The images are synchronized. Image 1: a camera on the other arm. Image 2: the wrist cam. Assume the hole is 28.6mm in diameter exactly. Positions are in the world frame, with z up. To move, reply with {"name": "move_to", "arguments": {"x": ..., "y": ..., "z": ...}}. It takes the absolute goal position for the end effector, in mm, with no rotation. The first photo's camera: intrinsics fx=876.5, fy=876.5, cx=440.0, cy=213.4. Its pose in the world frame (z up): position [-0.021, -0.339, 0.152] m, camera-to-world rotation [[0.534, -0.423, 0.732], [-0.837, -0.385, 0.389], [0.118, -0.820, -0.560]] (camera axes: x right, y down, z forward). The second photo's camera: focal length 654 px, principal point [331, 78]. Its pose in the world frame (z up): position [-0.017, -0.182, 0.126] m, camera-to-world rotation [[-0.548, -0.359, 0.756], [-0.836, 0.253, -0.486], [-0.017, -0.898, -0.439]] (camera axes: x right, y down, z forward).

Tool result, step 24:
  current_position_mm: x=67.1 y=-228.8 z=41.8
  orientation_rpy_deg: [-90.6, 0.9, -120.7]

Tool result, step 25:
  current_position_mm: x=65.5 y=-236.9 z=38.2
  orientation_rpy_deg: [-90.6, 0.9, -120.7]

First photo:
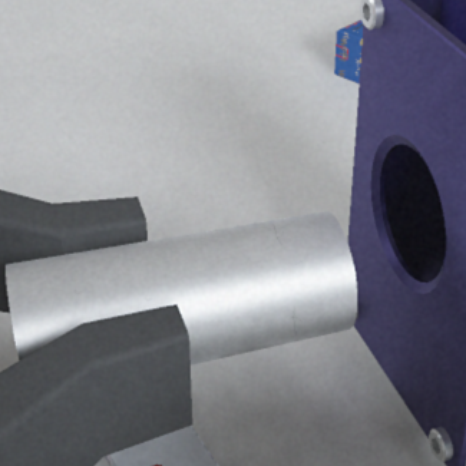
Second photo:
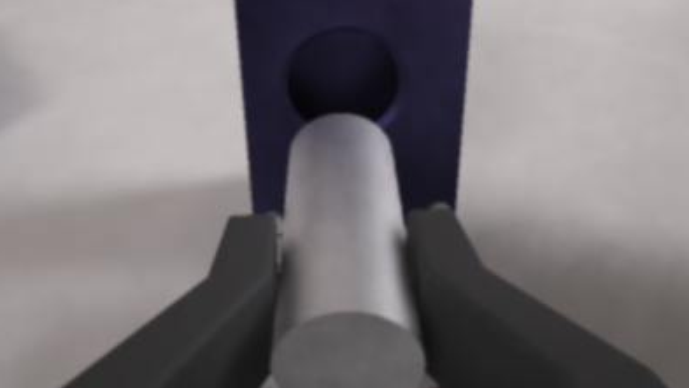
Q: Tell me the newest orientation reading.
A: [-90.6, 0.9, -120.7]
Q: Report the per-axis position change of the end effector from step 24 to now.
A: x=-1.6 y=-8.1 z=-3.6
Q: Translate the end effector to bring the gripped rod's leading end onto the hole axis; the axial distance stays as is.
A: {"name": "move_to", "arguments": {"x": 64.4, "y": -239.0, "z": 50.5}}
